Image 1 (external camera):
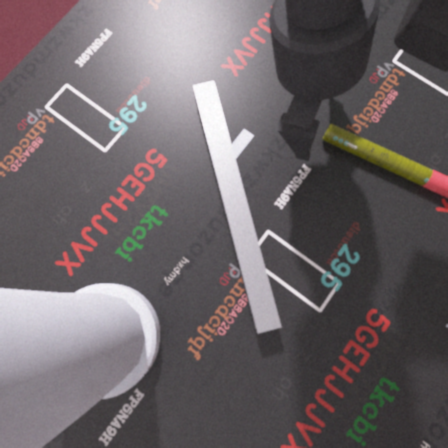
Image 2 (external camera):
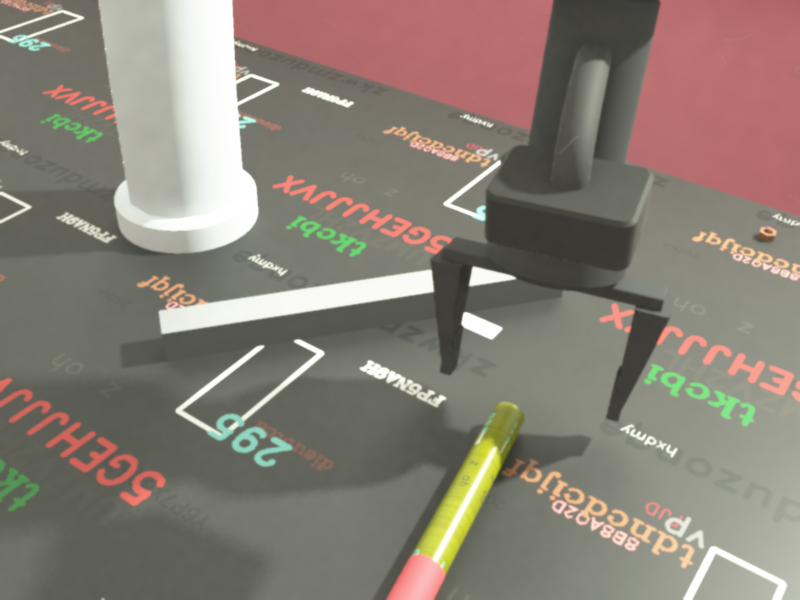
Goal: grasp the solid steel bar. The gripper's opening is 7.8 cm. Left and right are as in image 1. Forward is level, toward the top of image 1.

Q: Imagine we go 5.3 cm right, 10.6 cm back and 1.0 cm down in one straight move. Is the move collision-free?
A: No.
